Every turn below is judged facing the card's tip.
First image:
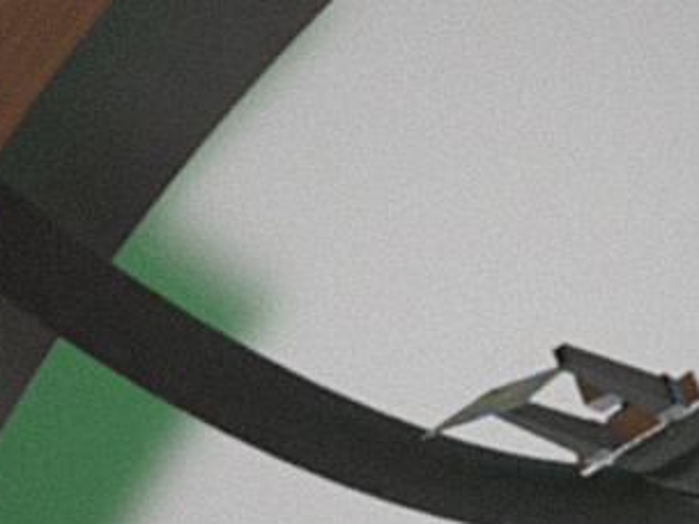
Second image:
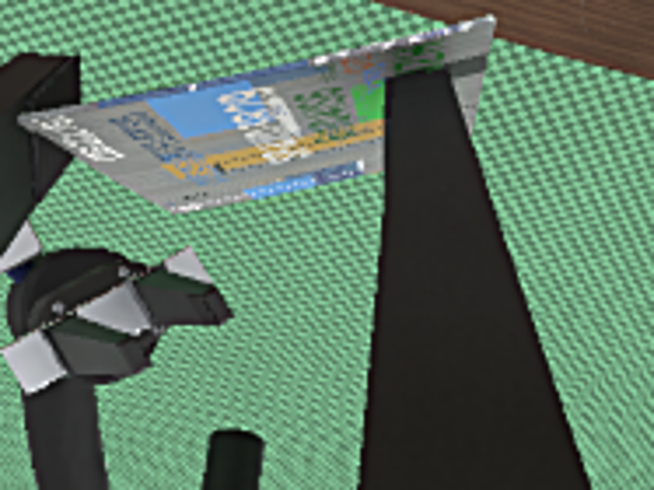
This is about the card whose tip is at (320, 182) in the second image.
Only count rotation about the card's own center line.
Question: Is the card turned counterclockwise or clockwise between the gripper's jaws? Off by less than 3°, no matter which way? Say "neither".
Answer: Clockwise
